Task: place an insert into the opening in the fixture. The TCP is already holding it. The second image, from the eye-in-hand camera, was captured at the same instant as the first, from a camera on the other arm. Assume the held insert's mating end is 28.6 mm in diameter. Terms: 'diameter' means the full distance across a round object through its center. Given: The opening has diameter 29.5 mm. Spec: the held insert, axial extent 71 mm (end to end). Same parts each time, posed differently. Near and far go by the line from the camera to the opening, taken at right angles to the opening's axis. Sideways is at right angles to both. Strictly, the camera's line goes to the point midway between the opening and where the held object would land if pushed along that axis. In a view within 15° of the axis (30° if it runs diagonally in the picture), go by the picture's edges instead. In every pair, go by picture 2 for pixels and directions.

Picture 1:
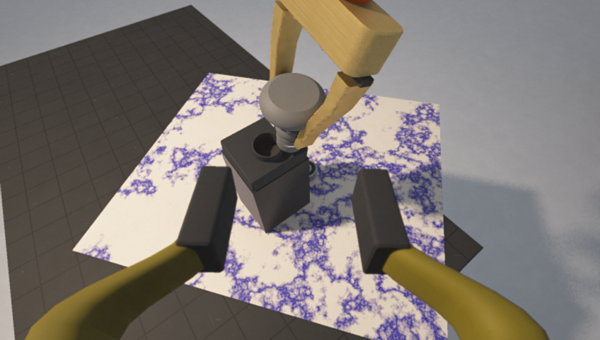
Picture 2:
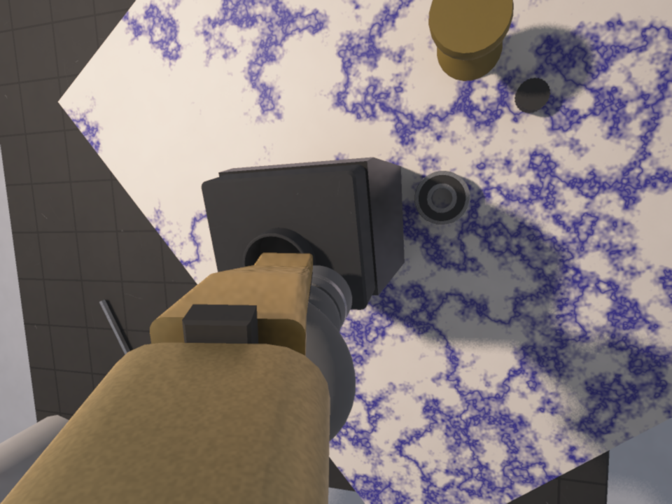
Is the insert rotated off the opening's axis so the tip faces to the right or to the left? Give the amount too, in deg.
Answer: 0°
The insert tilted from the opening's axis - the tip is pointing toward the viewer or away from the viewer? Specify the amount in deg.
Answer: 0°
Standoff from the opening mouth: 2.3 mm

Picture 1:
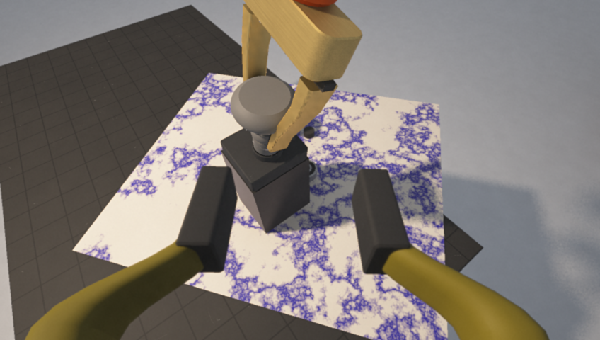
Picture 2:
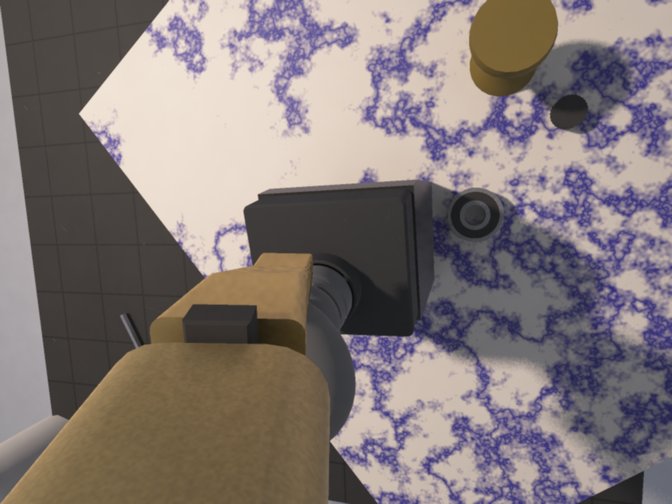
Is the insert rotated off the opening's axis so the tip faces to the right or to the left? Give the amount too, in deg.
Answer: 0°
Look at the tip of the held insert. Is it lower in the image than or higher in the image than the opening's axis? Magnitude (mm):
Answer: 0.0 mm
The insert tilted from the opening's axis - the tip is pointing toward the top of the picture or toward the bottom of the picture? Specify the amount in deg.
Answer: 0°
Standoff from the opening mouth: 0.2 mm

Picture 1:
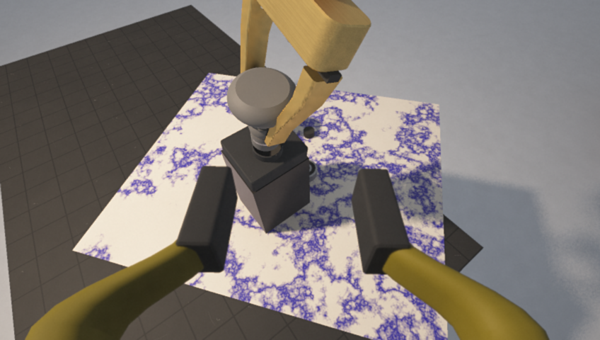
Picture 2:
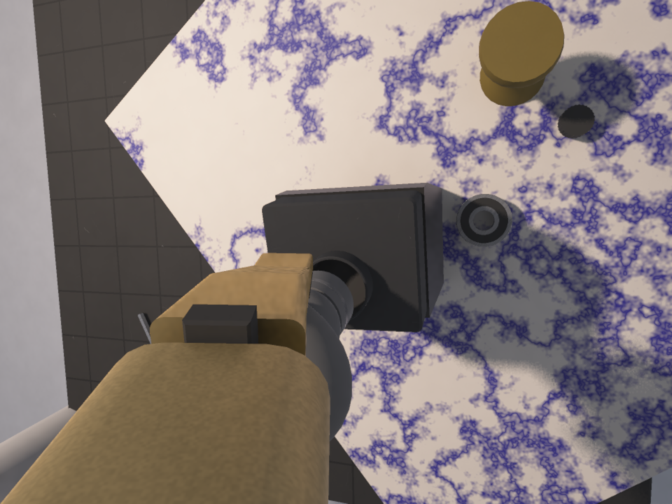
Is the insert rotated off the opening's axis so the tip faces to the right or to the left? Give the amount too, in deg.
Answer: 0°
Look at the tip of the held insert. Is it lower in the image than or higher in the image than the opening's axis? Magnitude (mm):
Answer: Lower, 0.9 mm
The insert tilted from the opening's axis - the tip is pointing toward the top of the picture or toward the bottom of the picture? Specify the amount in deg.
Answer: 0°
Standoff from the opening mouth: 10.8 mm

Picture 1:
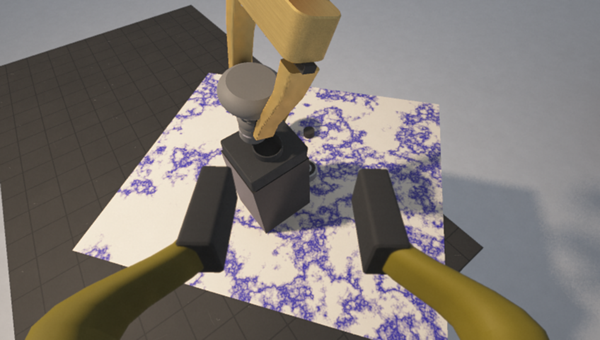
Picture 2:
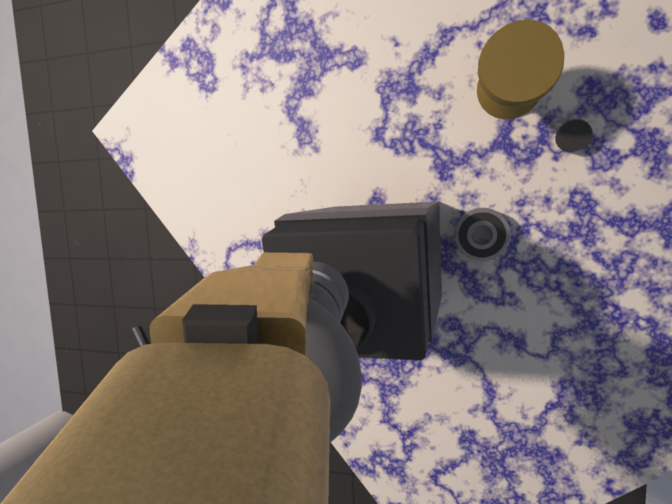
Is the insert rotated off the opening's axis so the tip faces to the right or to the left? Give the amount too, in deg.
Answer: Left, 3°
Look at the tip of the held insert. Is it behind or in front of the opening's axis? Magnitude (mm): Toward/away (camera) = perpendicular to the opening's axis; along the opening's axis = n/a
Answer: In front, 10.0 mm
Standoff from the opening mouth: 4.9 mm

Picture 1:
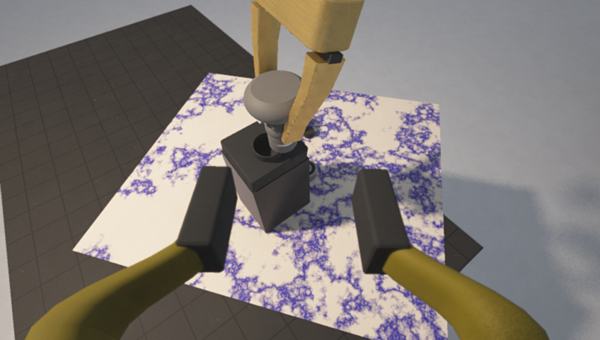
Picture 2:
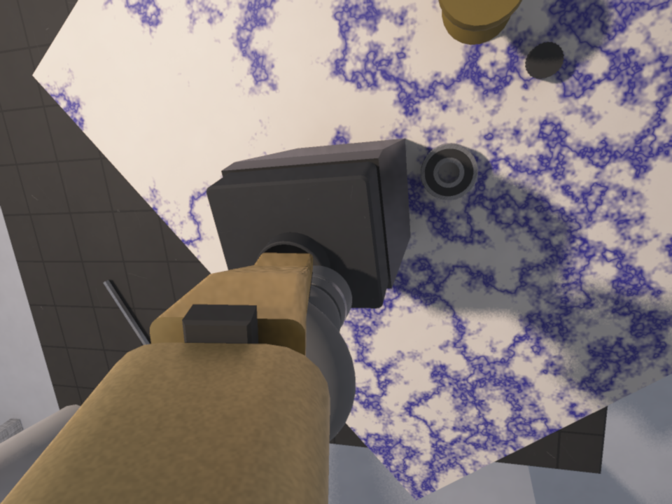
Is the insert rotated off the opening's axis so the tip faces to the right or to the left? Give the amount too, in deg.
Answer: Right, 6°
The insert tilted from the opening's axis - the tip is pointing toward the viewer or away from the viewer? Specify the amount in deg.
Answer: Away, 7°
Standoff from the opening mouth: 2.7 mm

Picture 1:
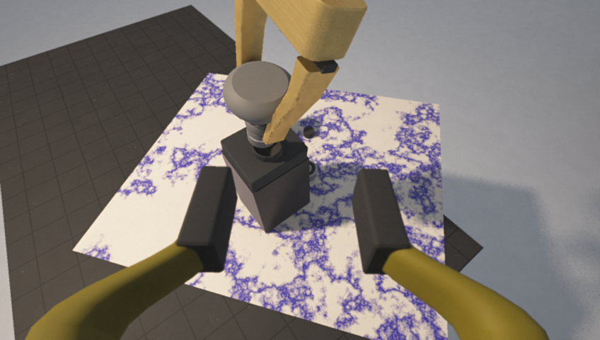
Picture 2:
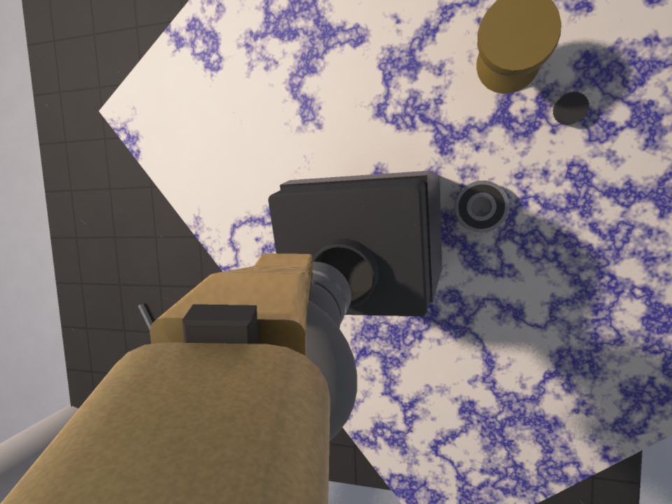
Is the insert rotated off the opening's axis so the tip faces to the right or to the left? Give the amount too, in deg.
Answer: Left, 1°
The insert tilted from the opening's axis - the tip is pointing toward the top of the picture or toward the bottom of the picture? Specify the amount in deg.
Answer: Up, 1°
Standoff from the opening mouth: 18.0 mm
